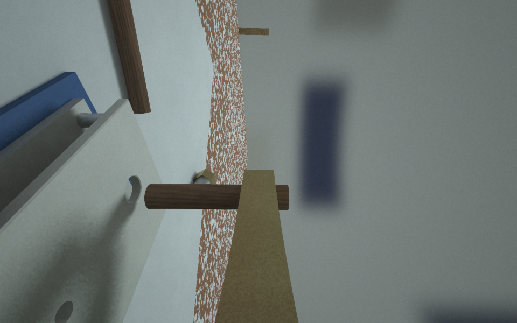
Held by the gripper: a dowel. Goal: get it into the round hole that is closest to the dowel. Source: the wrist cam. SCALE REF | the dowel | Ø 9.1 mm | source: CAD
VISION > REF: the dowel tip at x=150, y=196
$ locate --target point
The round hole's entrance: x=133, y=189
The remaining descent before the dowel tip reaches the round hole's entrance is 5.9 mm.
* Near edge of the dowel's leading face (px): x=144, y=196
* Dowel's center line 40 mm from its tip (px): x=260, y=197
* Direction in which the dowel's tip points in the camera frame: [-1.00, -0.01, 0.00]
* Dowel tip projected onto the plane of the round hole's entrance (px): x=134, y=196
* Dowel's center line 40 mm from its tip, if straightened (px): x=260, y=197
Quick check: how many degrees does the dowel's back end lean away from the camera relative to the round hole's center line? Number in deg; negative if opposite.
0
